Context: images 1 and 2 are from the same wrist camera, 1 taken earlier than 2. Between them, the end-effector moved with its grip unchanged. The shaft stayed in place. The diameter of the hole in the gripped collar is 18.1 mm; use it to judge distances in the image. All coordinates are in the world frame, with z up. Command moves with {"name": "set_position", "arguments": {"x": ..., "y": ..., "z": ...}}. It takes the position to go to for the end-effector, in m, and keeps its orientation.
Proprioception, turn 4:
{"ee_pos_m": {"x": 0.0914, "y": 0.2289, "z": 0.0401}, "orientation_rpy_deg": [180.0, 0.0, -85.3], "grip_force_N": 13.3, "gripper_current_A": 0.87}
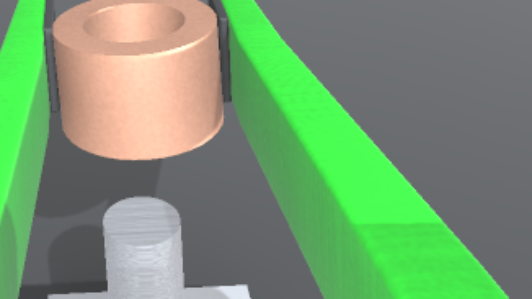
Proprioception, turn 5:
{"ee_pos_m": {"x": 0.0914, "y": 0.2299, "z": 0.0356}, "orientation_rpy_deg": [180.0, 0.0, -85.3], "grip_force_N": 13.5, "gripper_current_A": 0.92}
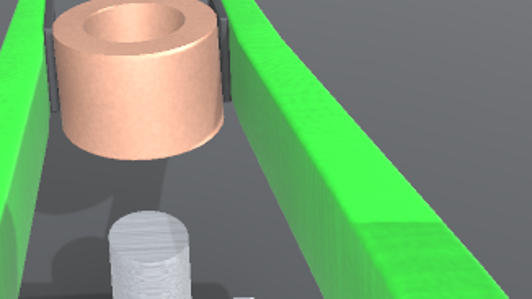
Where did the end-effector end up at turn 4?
{"x": 0.0914, "y": 0.2289, "z": 0.0401}
